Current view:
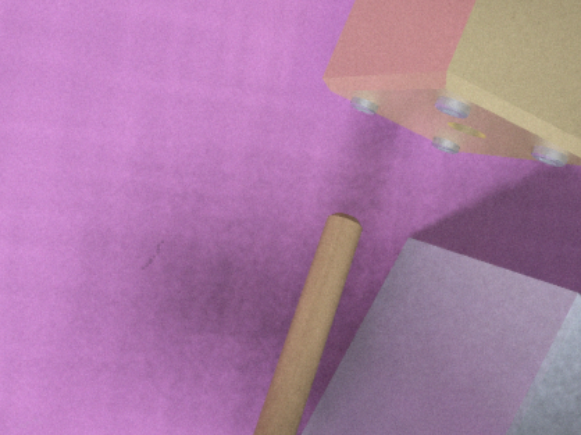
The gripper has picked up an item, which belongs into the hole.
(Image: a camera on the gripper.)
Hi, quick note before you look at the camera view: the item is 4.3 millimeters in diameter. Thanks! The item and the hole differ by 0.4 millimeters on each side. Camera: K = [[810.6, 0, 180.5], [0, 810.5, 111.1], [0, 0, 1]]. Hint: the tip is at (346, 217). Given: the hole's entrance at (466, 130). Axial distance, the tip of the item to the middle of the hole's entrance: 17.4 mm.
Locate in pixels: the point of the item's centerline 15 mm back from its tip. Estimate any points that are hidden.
(306, 338)
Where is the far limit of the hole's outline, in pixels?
(464, 133)
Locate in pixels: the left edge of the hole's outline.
(447, 122)
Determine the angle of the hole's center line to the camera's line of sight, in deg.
79
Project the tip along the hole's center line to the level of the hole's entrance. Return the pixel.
(401, 84)
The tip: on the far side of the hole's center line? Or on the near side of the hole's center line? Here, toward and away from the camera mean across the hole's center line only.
near side
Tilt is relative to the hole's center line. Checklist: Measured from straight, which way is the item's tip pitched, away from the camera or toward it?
The tip is pitched 14° away from the camera.
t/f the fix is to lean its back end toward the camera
false
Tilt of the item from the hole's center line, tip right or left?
left
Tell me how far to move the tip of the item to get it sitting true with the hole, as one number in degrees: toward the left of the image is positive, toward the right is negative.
-5°
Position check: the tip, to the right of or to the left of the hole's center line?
left
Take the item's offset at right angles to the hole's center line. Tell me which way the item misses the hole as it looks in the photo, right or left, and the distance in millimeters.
Left, 9.3 millimeters
